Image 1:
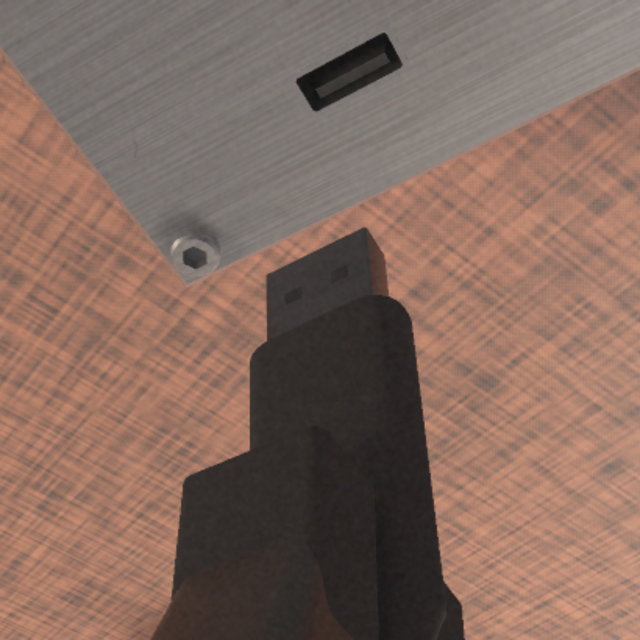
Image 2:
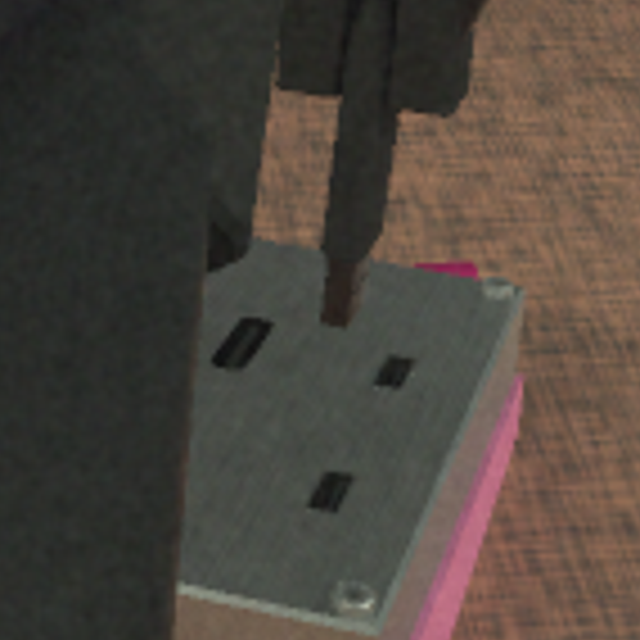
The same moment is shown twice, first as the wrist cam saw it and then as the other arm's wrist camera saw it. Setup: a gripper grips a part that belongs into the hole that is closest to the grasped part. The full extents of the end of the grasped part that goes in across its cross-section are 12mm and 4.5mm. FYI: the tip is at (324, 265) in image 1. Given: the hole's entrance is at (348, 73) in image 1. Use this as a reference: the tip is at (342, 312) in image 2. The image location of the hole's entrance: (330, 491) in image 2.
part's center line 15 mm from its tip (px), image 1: (330, 362)
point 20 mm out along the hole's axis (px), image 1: (350, 165)
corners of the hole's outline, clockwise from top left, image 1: (294, 79), (385, 30), (404, 66), (314, 112)
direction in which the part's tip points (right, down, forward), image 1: [-0.04, -0.80, 0.60]
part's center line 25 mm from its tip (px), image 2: (362, 165)
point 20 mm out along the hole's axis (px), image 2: (339, 387)
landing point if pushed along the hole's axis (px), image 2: (327, 501)
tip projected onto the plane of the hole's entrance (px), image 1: (325, 87)

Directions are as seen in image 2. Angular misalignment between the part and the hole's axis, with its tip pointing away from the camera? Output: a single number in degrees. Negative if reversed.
-1

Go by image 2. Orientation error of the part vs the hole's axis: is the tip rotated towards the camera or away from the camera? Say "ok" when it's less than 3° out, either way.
ok

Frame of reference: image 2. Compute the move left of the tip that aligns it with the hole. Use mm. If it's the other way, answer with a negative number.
-0.5

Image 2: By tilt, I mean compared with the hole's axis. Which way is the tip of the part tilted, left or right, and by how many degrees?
Left, 2 degrees

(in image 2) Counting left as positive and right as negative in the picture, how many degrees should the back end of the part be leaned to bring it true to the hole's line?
2°

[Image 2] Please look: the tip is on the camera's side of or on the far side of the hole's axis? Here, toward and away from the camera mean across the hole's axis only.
camera's side

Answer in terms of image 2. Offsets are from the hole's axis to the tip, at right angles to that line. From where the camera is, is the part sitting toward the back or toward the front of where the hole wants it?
front

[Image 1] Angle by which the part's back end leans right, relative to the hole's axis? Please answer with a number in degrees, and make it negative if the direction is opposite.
2
